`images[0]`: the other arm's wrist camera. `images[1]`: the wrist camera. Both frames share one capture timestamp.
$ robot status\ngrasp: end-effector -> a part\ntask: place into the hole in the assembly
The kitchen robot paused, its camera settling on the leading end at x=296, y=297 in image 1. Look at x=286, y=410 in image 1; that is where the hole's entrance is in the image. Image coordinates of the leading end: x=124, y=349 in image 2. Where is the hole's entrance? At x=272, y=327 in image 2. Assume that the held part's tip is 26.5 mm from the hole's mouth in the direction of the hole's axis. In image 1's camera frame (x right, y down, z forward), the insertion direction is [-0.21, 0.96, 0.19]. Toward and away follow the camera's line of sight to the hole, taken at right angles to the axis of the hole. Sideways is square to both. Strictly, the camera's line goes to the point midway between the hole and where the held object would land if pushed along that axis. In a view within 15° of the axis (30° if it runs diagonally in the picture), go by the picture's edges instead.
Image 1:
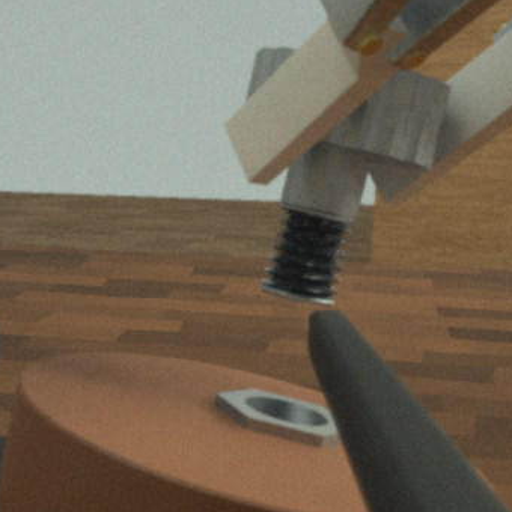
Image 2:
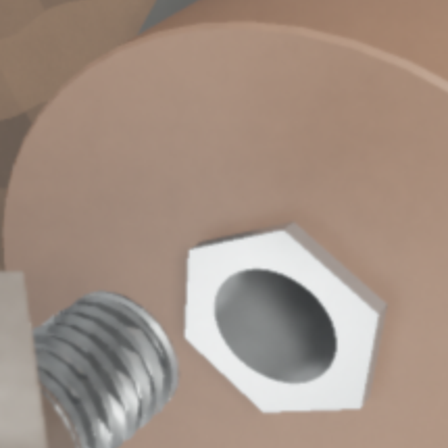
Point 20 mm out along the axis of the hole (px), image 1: x=306, y=333
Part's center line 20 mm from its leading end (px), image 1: x=315, y=221
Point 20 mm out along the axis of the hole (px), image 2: x=205, y=394
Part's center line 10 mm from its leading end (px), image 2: x=81, y=383
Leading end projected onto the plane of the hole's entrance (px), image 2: x=221, y=264
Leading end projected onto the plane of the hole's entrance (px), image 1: x=271, y=396

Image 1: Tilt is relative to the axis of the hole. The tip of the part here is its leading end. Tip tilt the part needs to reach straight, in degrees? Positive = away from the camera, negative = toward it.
+2°

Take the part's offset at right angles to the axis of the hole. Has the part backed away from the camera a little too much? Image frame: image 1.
Yes

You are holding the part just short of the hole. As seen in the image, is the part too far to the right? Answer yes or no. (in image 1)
No

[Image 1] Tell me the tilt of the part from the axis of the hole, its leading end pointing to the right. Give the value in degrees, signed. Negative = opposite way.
0

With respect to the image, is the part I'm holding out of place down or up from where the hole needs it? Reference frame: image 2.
up

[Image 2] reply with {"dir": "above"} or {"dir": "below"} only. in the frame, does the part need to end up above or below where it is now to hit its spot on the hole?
{"dir": "below"}
